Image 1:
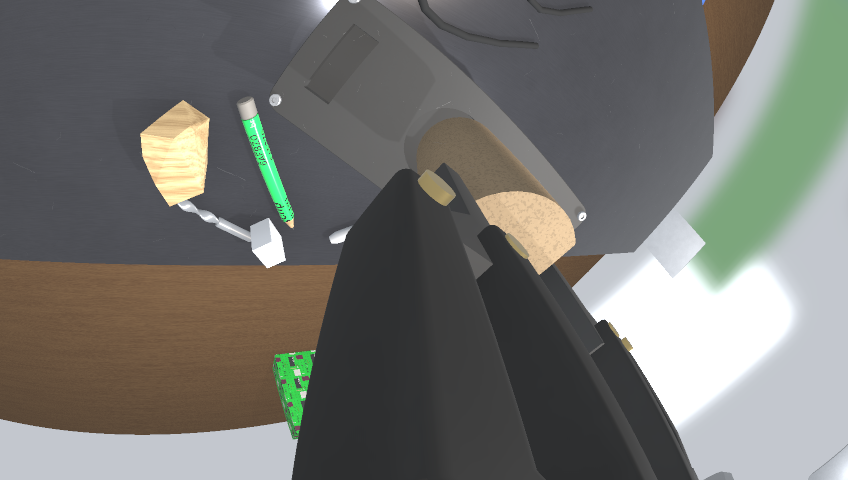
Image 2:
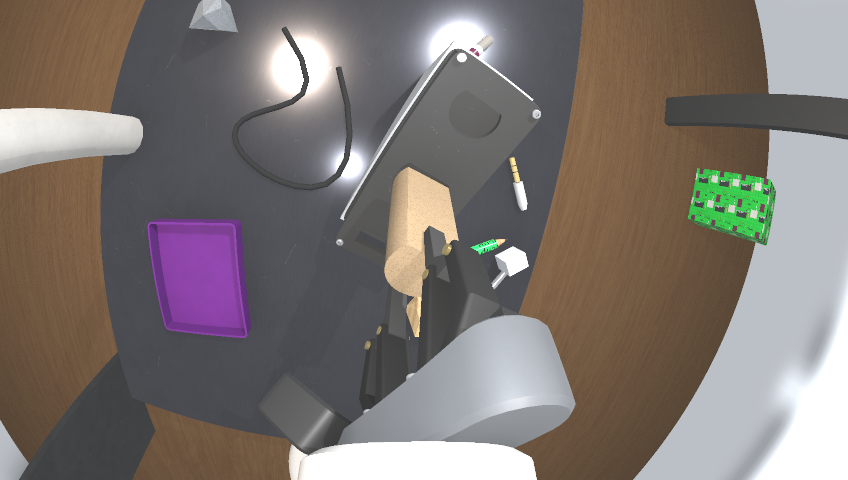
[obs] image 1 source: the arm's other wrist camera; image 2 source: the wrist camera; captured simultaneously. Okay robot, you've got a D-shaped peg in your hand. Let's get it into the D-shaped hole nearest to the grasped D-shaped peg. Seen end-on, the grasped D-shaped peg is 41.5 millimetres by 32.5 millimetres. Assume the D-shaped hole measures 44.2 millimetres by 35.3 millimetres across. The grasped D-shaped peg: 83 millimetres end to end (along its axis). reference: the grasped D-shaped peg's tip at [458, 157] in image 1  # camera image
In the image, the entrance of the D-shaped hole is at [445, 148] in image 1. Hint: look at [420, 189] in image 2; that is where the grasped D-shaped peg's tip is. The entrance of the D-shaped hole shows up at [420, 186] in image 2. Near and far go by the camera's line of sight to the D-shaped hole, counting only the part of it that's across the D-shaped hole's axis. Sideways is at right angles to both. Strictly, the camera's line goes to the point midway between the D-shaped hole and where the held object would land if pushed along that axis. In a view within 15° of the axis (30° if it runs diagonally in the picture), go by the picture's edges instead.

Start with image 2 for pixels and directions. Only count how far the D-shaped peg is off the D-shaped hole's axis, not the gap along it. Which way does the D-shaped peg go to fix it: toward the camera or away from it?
Away from the camera, 4.8 mm.
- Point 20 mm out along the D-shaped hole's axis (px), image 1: [451, 158]
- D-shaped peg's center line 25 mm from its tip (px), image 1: [467, 176]
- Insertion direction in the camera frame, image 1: [-0.08, -0.52, 0.85]
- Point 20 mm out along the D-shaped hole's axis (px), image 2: [419, 200]
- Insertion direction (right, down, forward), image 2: [0.02, -0.63, 0.78]
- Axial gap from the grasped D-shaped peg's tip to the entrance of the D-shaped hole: 0.0133 m
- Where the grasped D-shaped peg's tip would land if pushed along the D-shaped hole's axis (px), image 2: [421, 181]
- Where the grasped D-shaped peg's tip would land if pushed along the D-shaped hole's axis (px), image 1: [453, 151]
